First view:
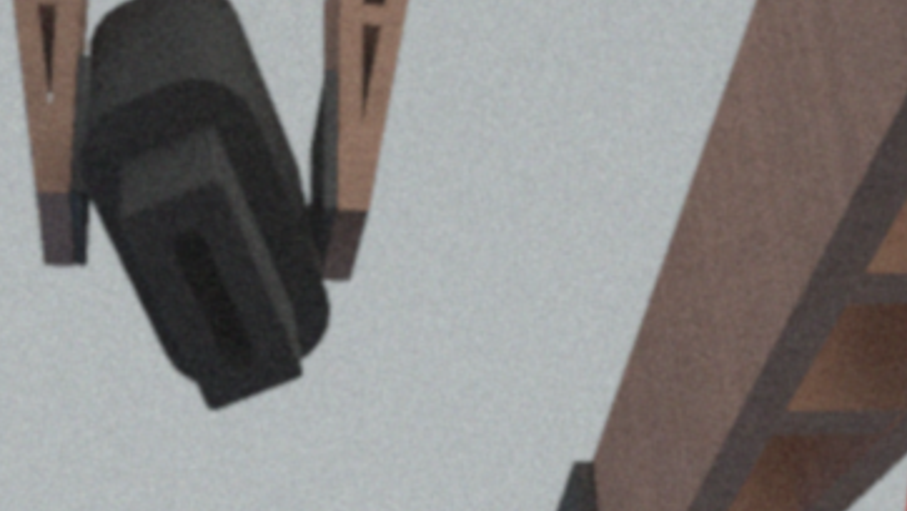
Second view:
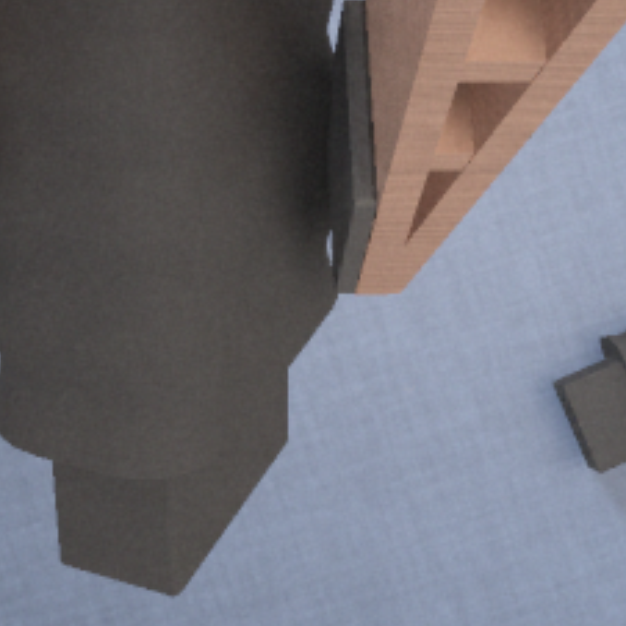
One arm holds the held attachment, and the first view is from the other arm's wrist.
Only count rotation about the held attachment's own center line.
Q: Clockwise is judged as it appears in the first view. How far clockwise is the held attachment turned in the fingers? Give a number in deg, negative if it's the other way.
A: -26

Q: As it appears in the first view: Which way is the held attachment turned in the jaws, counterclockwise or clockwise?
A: counterclockwise
